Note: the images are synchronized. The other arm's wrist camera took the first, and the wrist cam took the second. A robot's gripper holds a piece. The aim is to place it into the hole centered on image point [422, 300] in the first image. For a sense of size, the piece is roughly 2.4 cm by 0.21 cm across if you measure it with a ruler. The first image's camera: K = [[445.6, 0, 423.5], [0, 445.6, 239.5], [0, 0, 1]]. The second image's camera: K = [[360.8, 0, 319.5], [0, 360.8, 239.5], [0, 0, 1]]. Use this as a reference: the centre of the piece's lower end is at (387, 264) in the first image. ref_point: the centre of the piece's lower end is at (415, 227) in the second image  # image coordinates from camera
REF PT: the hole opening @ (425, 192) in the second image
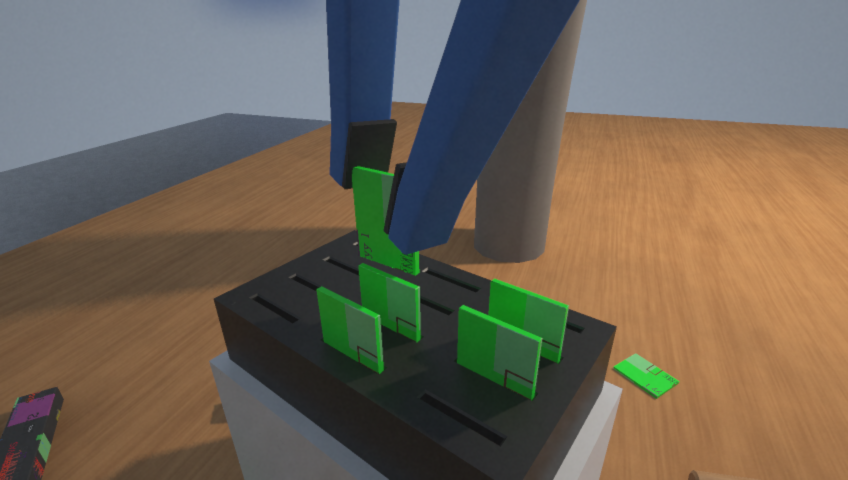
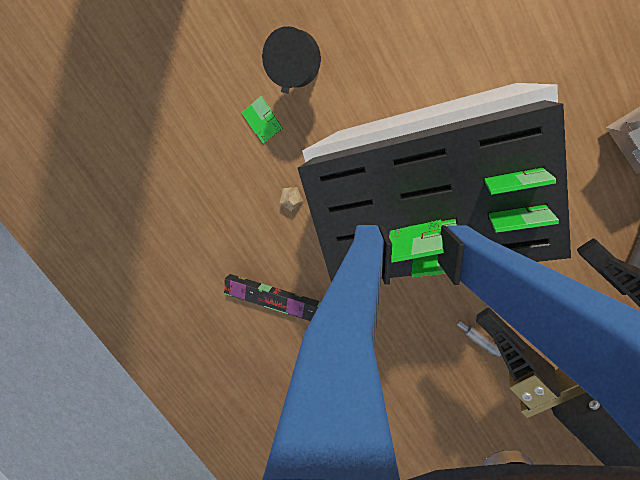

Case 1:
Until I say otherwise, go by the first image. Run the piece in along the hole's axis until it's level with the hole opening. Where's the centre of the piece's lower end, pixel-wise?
(390, 308)
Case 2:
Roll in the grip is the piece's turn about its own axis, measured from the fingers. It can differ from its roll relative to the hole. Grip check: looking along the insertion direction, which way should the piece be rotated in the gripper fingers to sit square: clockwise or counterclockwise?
Clockwise
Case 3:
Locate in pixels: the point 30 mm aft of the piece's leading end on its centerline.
(383, 179)
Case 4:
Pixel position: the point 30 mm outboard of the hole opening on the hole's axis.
(421, 225)
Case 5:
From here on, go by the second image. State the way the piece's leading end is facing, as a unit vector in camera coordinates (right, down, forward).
[0.28, -0.39, 0.88]
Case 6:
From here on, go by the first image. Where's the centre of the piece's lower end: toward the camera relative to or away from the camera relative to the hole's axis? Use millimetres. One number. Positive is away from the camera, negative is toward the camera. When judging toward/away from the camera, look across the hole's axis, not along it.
-4.2
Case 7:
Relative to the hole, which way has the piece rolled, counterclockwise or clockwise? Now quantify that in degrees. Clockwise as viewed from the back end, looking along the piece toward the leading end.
counterclockwise, 4°
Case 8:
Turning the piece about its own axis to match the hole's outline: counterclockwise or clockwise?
clockwise
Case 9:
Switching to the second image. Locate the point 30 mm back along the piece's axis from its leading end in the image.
(411, 254)
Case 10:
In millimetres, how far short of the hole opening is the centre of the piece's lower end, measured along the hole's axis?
17.9 mm
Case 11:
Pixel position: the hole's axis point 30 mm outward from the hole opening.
(423, 212)
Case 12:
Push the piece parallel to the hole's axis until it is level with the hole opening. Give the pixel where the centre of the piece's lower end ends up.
(416, 214)
